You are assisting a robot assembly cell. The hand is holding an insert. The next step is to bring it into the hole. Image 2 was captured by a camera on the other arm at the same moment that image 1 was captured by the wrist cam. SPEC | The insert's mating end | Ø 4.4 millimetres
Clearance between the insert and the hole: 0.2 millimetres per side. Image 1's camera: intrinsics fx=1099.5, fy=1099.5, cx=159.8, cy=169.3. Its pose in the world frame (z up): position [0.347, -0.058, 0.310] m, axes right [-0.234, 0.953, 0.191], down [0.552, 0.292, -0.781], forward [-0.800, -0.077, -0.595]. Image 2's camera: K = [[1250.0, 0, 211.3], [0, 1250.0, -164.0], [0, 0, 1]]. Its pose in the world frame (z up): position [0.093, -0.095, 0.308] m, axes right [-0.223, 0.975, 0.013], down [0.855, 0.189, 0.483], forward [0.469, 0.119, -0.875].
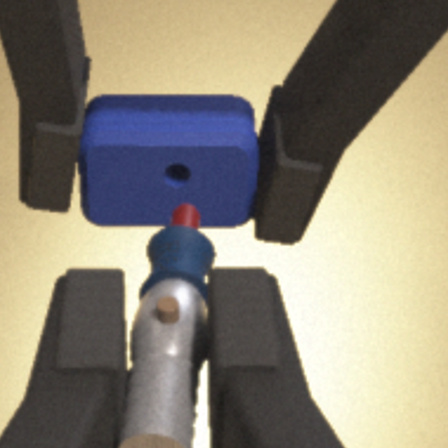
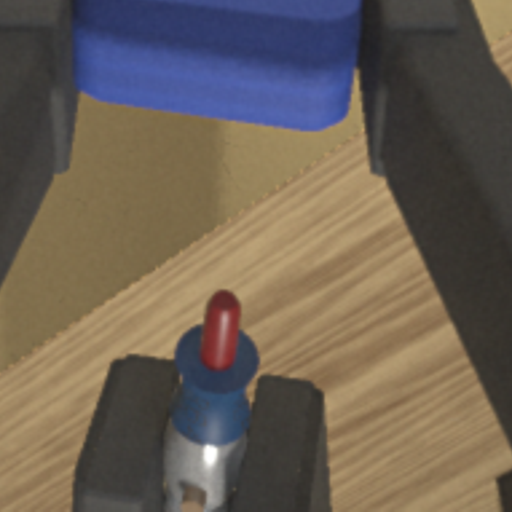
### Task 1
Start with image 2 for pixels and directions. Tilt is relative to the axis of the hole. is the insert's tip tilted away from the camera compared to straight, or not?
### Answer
no

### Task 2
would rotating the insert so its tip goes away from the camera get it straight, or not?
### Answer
yes

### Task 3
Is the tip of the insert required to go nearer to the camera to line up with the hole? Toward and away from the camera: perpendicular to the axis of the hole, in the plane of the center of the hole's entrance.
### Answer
No

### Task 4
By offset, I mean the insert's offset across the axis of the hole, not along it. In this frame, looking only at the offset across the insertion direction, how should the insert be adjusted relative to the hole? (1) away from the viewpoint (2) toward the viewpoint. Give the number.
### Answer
1

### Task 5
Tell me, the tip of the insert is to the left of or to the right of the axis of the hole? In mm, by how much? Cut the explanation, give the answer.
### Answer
Right, 1 mm

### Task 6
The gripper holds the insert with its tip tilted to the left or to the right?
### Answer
The tip is tilted to the right.

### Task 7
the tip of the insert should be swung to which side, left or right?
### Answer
left
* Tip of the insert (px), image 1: (186, 211)
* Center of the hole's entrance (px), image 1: (177, 175)
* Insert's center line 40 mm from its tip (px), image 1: (161, 402)
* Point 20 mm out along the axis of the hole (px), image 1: (175, 239)
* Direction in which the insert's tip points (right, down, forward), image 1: [0.10, -0.58, 0.81]
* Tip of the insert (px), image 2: (224, 299)
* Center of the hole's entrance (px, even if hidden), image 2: (229, 88)
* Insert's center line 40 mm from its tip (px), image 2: (197, 505)
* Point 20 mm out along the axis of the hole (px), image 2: (223, 220)
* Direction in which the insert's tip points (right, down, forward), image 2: [0.09, -0.88, -0.48]
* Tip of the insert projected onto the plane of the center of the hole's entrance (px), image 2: (232, 134)
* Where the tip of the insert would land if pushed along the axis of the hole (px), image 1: (188, 134)

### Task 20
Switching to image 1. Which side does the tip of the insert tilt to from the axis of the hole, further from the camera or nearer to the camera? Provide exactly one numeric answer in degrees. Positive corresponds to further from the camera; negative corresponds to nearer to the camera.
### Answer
-4

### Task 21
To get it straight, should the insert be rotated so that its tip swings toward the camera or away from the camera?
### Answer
Away from the camera
